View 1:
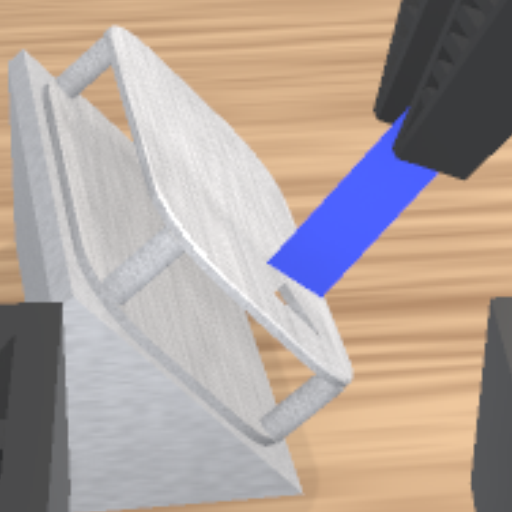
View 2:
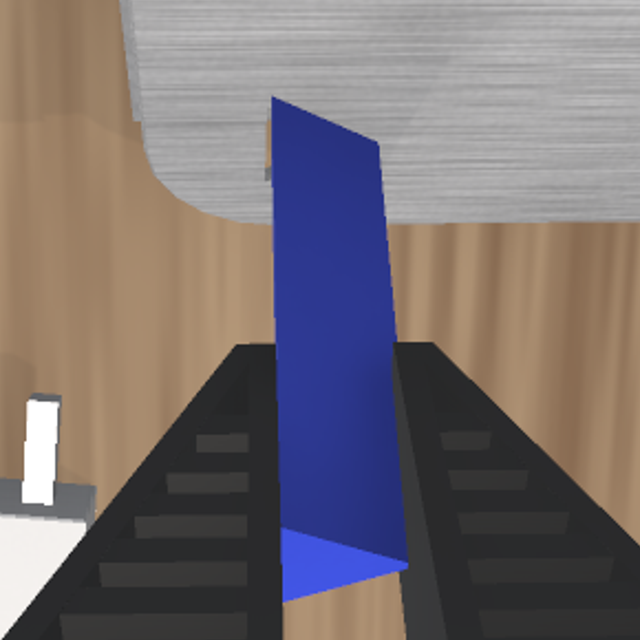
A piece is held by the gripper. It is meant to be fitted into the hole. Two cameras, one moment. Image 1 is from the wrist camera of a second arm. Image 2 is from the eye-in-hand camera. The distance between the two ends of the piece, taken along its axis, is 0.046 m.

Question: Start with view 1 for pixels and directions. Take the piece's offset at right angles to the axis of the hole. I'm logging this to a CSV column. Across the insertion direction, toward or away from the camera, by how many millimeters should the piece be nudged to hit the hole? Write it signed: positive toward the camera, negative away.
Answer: -2.6
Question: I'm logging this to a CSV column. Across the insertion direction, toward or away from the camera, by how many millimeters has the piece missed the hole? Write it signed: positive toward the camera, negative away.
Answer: 2.6
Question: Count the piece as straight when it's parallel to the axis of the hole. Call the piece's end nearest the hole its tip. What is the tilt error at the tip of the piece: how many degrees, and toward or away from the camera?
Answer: 6° away from the camera
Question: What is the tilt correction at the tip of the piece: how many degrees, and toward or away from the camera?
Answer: 6° toward the camera
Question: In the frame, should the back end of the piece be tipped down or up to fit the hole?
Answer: down
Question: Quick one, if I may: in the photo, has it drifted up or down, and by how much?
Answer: Up, 4.8 mm
